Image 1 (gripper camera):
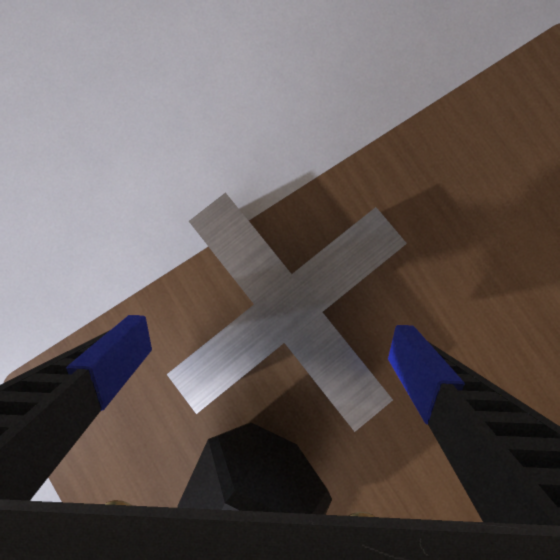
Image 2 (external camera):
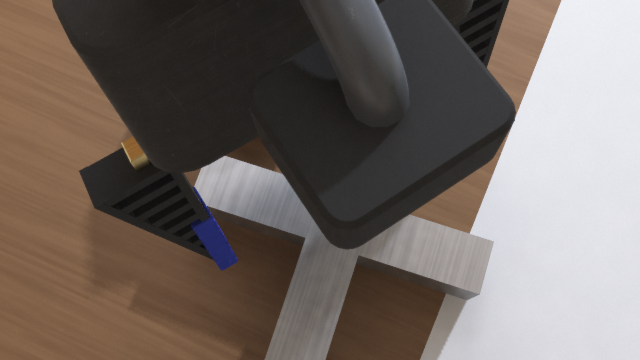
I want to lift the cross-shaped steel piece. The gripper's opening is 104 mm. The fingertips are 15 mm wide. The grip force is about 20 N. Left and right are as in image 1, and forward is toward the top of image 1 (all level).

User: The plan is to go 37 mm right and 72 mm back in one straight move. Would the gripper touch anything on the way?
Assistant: Yes
